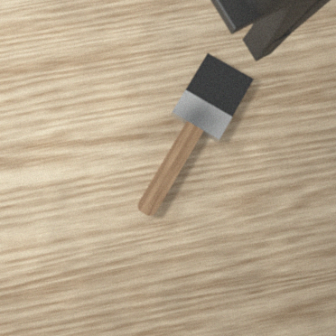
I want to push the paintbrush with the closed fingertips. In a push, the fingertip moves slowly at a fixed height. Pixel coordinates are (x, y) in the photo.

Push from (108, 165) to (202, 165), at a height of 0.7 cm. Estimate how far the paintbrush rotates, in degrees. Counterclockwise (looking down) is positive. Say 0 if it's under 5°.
32
